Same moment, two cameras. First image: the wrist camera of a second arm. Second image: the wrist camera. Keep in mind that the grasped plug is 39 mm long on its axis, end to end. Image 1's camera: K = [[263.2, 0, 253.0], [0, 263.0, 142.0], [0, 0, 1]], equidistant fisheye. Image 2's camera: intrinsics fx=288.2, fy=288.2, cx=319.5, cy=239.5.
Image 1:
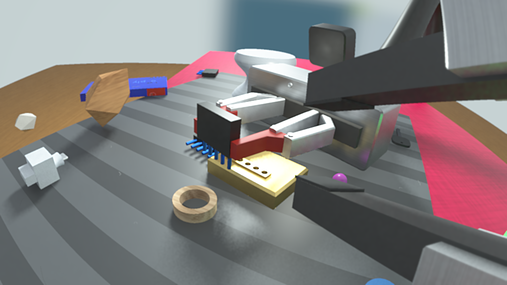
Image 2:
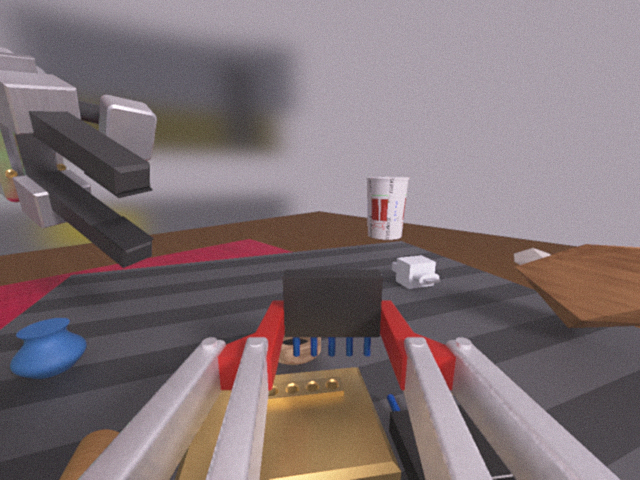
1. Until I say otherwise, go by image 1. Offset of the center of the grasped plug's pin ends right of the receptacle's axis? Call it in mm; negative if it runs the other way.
-24.3
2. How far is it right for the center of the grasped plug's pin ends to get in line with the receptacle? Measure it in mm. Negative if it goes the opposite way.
24.3
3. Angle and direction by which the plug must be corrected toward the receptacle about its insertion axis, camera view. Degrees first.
8° counterclockwise
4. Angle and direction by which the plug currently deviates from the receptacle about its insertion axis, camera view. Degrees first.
8° clockwise
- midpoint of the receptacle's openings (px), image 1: (247, 163)
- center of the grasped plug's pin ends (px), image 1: (216, 158)
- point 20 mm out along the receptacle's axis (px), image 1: (249, 140)
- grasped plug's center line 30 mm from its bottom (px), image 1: (217, 122)
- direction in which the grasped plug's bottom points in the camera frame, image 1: [-0.09, 0.89, 0.46]
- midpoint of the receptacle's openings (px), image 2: (292, 388)
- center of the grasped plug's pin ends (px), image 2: (331, 354)
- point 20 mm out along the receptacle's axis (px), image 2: (291, 343)
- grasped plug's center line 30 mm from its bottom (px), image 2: (332, 293)
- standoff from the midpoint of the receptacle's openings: 2.5 mm
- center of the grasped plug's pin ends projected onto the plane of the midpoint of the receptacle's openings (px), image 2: (331, 359)
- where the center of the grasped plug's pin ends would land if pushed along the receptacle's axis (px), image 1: (216, 161)
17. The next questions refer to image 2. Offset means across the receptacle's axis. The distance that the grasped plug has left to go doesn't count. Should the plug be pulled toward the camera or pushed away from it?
pulled
